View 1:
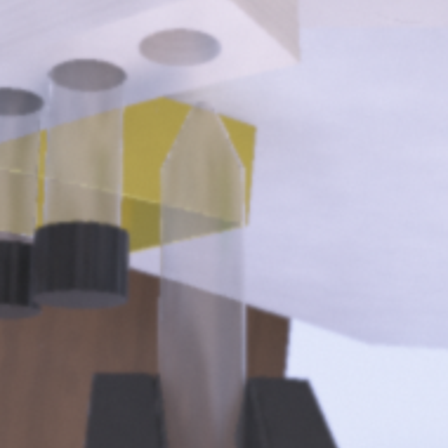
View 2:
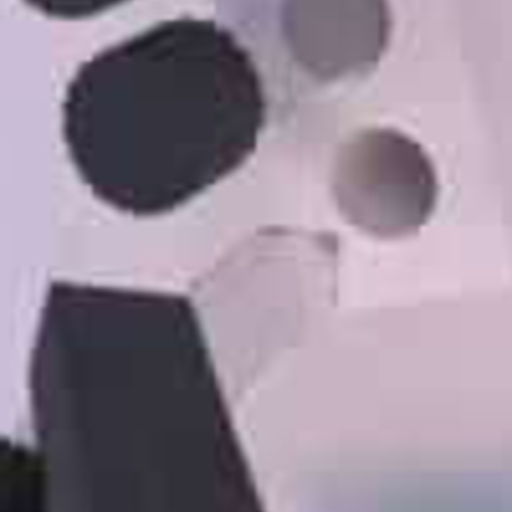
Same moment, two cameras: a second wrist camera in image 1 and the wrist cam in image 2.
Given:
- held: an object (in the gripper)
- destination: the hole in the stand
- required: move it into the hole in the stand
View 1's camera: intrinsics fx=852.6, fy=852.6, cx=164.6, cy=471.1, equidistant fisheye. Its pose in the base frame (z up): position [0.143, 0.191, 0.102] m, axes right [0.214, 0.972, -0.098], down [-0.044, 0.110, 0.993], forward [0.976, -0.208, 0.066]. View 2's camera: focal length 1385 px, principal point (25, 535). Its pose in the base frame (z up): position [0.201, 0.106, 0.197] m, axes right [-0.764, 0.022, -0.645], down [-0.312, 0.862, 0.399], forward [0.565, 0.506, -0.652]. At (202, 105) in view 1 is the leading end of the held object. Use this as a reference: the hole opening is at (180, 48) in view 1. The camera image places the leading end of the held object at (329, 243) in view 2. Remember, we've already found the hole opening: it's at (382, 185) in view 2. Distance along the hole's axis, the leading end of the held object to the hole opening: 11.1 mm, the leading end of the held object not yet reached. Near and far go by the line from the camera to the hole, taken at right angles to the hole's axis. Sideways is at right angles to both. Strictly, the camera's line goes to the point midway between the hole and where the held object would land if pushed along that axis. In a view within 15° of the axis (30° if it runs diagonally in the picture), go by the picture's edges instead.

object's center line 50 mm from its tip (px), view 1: (201, 392)
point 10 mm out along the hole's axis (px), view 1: (179, 98)
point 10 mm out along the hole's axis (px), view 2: (344, 212)
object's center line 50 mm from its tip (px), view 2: (112, 433)
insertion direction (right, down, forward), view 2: [0.61, -0.49, 0.62]
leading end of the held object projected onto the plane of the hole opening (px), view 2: (370, 212)
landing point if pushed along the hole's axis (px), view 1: (202, 50)

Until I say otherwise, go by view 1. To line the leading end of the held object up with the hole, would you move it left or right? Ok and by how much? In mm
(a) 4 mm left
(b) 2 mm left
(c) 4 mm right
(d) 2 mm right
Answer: a

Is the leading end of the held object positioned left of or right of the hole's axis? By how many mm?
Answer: right, 4 mm

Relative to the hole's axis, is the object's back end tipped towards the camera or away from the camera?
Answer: towards

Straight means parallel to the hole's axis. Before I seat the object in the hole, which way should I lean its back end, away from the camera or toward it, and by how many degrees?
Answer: Away from the camera, by 3 degrees.

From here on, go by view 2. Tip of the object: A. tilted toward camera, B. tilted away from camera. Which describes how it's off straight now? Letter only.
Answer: B

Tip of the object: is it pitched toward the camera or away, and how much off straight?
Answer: Away, 2°
